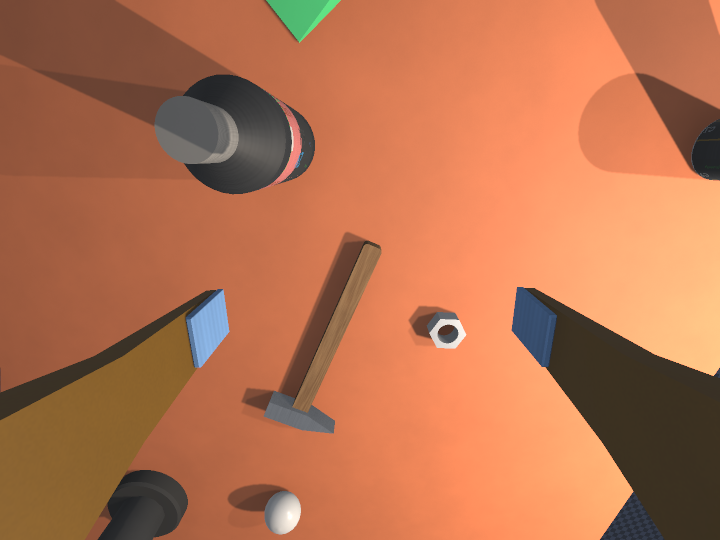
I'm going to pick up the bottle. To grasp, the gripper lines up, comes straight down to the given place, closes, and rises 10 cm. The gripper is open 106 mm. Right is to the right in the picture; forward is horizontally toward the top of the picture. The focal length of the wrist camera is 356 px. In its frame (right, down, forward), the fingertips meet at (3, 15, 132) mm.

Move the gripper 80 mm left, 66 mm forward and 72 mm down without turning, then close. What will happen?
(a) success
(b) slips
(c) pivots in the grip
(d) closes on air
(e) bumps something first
a
